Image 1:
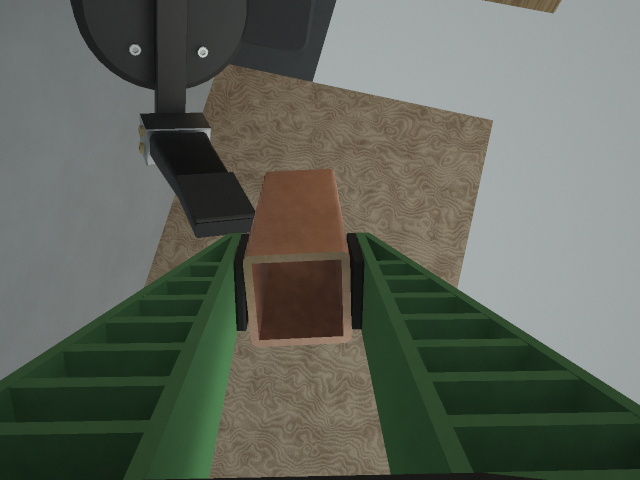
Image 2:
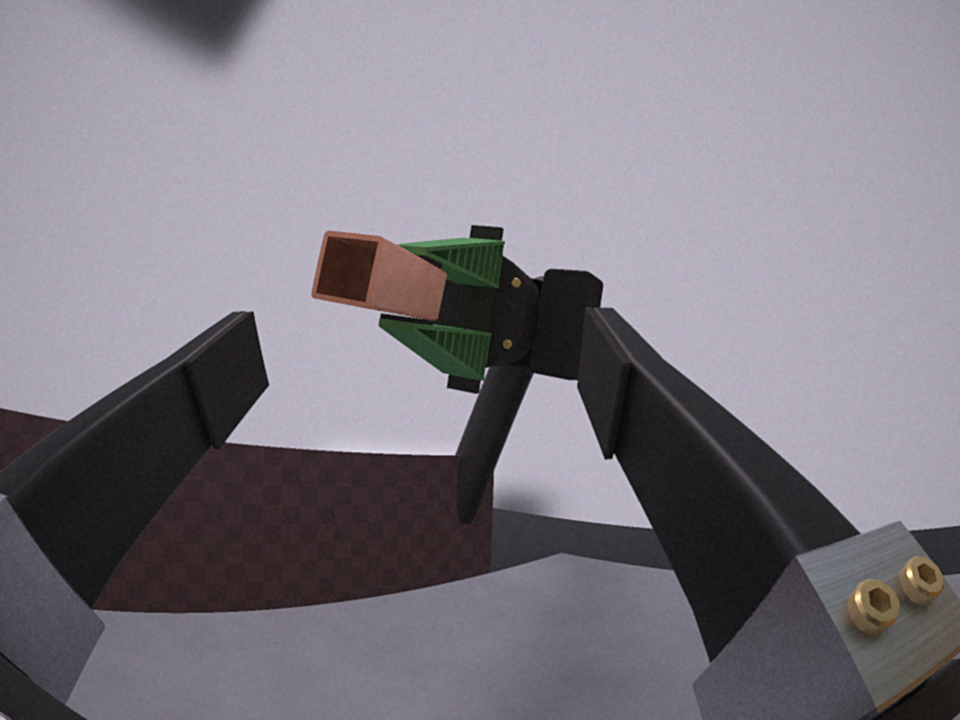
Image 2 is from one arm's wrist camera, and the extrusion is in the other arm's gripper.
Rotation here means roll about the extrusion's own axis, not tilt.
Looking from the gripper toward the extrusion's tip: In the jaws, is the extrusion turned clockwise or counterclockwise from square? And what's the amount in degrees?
counterclockwise, 3°
